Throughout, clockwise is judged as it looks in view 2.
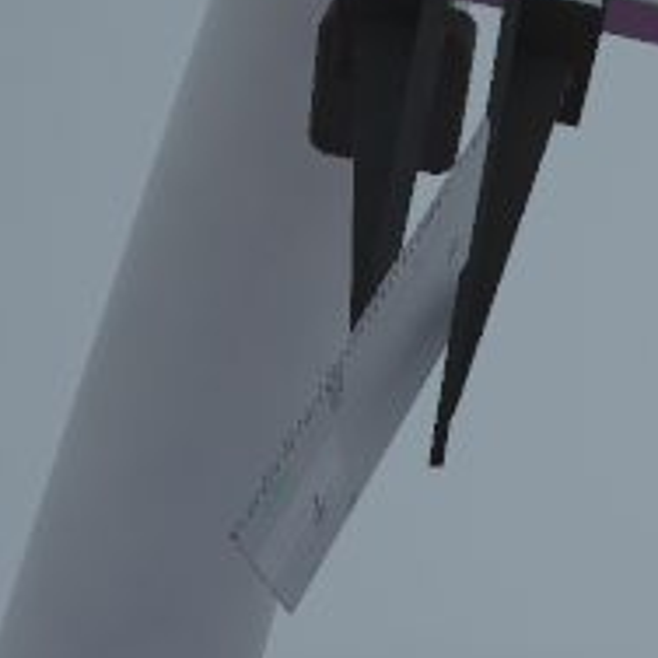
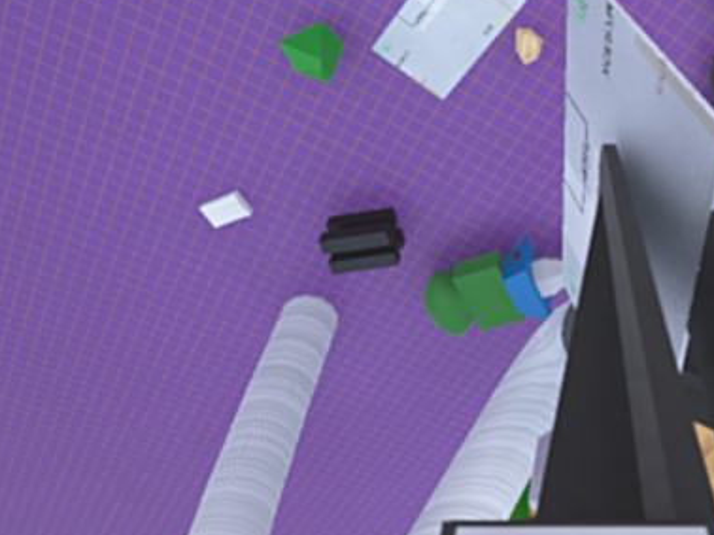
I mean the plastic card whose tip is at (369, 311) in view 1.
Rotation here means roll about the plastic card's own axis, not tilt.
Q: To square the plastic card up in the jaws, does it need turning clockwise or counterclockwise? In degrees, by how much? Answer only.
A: 19.0° clockwise
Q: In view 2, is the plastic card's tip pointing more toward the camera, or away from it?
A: away
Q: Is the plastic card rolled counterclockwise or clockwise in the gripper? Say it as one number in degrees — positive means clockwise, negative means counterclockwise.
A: -19.0
